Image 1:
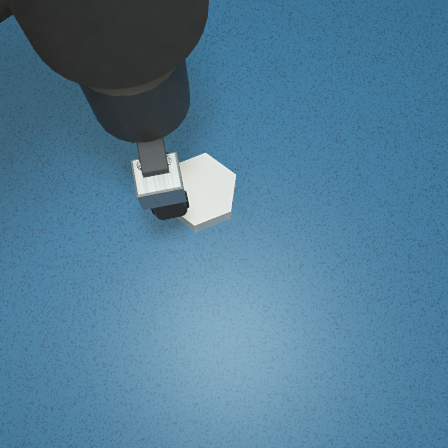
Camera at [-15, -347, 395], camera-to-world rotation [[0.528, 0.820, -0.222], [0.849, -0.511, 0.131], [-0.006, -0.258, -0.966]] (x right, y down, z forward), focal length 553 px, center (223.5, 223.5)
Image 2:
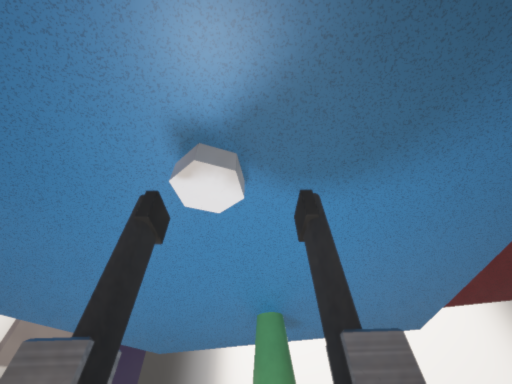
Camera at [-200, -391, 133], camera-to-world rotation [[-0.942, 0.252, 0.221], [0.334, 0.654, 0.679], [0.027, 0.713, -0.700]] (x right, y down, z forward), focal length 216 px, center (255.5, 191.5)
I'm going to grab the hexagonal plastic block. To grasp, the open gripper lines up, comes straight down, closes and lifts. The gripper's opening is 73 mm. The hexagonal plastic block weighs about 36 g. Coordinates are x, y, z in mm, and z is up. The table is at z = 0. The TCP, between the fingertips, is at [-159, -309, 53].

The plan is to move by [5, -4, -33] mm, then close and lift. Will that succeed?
No.
